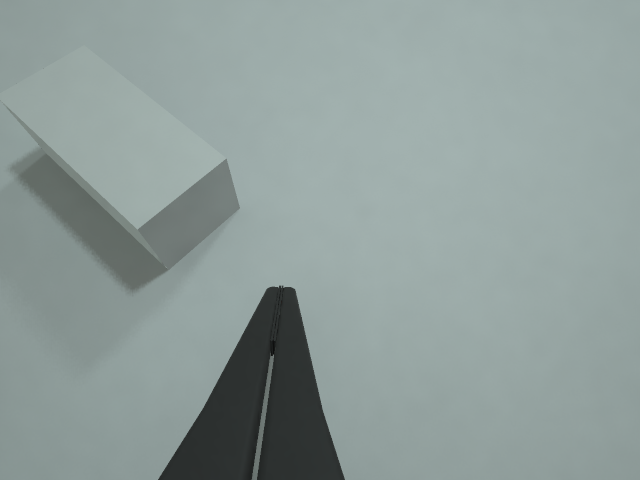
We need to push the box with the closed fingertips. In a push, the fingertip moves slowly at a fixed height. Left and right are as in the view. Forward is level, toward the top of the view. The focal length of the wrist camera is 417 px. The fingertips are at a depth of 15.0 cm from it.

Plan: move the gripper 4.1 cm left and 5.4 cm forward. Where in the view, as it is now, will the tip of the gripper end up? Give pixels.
(189, 167)

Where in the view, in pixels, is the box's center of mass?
(125, 155)

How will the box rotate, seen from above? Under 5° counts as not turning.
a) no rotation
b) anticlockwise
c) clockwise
b

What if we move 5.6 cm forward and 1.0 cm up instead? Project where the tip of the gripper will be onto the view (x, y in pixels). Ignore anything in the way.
(285, 151)

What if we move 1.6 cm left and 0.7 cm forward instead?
(239, 273)

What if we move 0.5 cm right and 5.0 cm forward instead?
(299, 177)
